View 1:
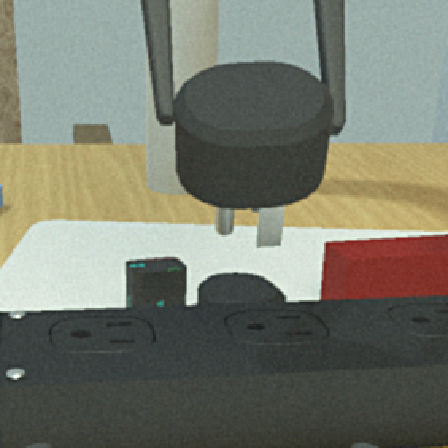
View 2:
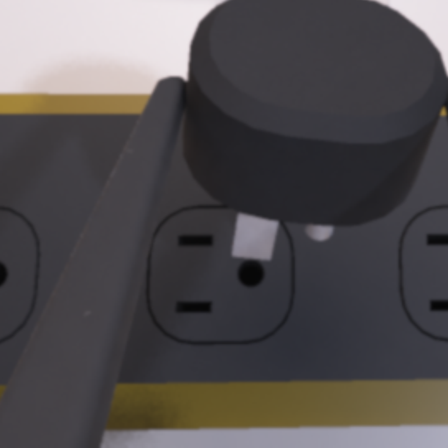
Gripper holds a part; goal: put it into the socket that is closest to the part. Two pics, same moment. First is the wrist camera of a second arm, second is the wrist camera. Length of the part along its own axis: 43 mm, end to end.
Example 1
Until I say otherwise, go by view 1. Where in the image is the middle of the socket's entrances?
(276, 326)
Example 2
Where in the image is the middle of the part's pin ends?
(246, 229)
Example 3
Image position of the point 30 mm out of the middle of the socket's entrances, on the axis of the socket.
(282, 223)
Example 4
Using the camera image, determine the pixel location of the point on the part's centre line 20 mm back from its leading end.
(250, 171)
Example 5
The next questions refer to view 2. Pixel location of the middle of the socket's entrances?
(221, 273)
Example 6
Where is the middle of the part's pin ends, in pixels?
(283, 226)
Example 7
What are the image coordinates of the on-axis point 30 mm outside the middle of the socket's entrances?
(215, 262)
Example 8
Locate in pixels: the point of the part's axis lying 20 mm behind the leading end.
(300, 151)
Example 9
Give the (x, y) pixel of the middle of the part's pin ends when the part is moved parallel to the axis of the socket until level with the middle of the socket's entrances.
(279, 242)
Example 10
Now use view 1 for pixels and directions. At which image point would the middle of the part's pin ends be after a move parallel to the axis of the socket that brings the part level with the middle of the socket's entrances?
(241, 335)
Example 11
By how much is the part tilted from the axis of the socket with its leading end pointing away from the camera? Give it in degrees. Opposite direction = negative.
29
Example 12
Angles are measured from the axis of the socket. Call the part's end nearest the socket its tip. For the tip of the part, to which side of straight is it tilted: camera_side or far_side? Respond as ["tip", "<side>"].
["tip", "far_side"]
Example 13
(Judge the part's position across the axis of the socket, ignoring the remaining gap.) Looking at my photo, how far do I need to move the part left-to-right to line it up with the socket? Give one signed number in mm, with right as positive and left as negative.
+10 mm
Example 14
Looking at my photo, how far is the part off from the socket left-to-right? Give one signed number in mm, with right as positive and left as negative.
-10 mm
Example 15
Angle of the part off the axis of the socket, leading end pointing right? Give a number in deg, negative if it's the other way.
-1
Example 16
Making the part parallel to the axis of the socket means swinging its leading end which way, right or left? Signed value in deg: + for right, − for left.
1
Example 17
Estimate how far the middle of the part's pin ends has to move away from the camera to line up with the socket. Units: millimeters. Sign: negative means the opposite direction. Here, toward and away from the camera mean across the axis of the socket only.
8
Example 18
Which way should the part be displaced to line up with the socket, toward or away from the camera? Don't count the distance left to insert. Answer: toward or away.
away
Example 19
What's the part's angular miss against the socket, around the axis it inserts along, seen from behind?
5 degrees clockwise
